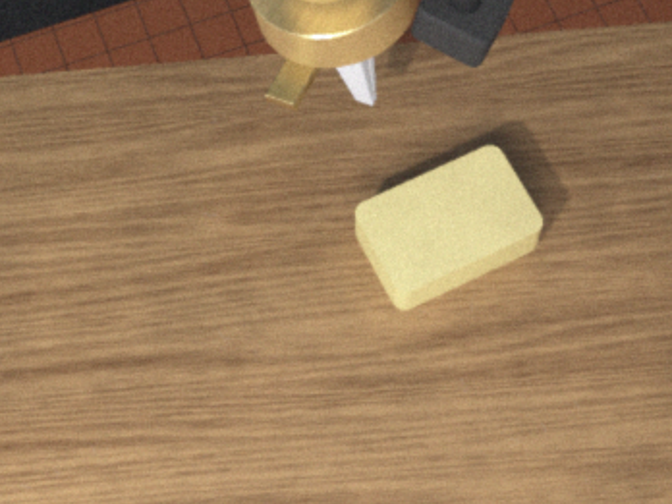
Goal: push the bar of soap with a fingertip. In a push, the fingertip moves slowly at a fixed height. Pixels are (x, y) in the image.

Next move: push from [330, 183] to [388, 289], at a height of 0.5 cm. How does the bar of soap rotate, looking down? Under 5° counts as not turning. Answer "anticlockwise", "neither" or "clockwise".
anticlockwise
